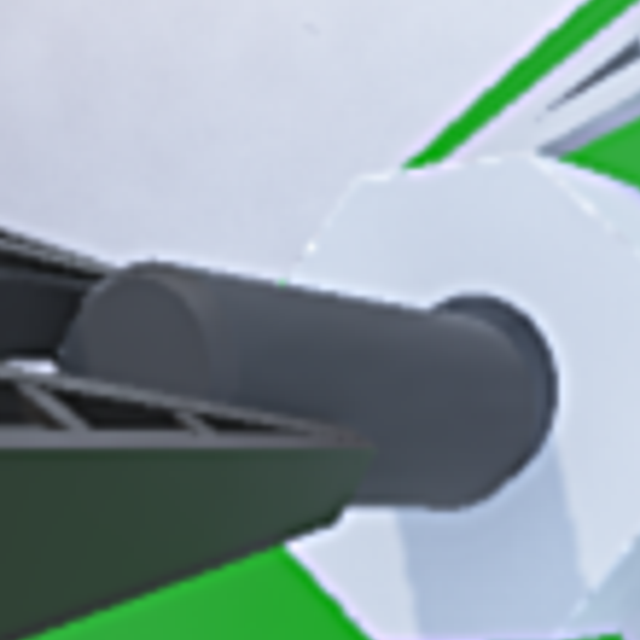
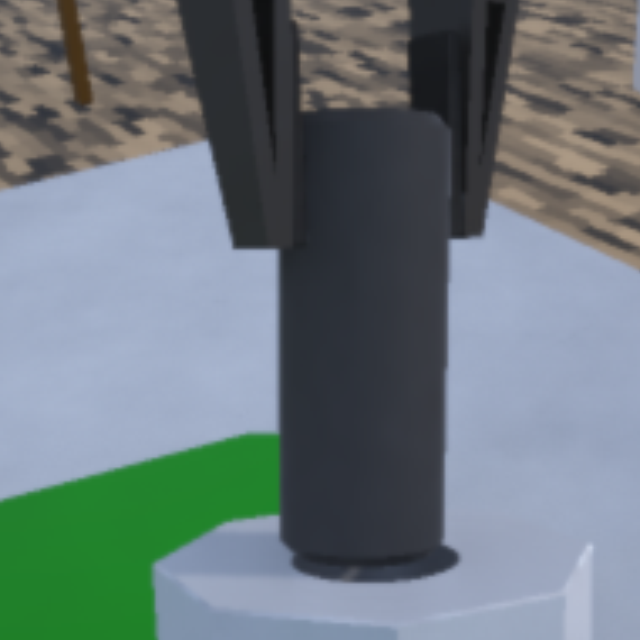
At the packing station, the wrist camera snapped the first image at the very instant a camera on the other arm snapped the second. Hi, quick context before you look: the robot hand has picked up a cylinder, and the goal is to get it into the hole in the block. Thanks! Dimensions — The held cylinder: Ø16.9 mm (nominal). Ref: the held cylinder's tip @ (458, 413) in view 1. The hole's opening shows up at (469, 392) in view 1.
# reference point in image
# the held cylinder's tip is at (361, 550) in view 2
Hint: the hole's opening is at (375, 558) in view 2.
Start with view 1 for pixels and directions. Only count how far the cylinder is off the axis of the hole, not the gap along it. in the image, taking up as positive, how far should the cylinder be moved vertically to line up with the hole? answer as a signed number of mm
+2 mm
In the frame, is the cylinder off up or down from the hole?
down
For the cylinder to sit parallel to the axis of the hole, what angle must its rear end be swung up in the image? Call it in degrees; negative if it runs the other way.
-1
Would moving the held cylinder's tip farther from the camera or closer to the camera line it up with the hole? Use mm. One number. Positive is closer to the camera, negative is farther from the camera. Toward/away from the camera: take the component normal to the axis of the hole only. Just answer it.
1
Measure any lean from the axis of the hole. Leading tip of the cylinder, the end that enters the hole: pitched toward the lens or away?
Toward the lens
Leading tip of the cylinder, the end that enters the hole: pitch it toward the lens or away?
Away
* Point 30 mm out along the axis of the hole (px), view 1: (271, 373)
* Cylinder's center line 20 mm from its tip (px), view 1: (323, 400)
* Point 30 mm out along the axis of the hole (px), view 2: (368, 258)
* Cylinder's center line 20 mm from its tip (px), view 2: (362, 355)
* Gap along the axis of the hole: 0 mm
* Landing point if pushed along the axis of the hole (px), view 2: (361, 554)
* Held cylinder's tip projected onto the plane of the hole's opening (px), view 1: (461, 414)
